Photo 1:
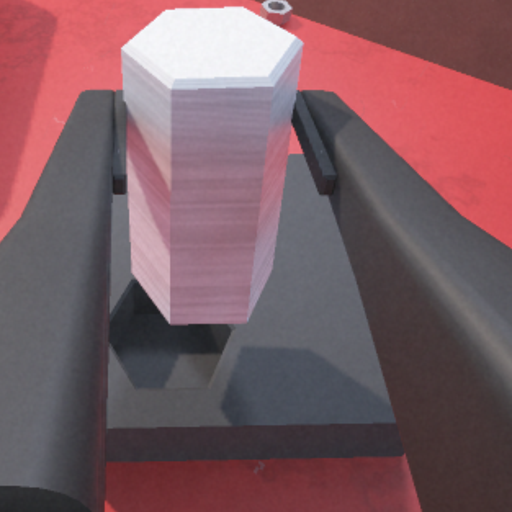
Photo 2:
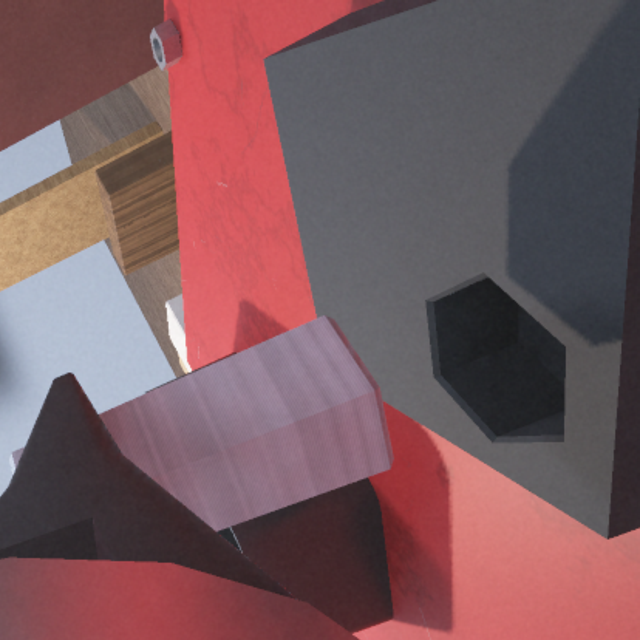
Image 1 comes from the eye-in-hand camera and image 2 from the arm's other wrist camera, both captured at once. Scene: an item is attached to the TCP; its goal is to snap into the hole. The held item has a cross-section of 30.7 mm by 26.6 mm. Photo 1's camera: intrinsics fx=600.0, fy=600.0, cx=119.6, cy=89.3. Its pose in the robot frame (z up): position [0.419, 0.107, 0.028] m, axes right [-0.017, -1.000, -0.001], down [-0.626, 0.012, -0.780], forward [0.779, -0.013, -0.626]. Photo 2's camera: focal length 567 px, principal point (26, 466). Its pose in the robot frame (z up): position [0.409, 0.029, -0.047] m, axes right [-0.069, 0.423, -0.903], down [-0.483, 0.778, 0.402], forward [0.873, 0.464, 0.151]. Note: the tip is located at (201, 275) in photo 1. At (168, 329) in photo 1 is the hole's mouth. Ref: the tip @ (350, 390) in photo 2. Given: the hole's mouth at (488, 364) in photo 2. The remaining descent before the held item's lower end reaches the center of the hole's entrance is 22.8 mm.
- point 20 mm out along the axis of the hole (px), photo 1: (172, 282)
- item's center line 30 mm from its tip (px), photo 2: (182, 457)
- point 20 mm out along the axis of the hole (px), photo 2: (371, 413)
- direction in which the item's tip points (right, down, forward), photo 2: [0.89, -0.38, -0.26]
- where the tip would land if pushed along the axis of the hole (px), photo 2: (486, 332)
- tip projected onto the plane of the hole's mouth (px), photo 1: (193, 329)
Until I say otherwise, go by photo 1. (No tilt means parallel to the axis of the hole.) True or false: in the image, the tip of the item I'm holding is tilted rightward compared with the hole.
True
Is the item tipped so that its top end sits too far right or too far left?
left
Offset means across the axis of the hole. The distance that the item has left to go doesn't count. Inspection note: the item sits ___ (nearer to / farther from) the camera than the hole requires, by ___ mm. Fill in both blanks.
Farther from, 1.2 mm
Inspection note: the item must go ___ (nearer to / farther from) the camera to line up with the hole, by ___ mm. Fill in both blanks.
Nearer to, 1.2 mm
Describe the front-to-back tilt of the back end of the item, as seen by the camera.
Leaning away from the camera
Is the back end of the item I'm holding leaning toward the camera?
No.
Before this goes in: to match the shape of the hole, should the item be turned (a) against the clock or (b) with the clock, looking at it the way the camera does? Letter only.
a
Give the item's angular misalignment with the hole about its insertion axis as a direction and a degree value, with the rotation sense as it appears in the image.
clockwise 2 deg
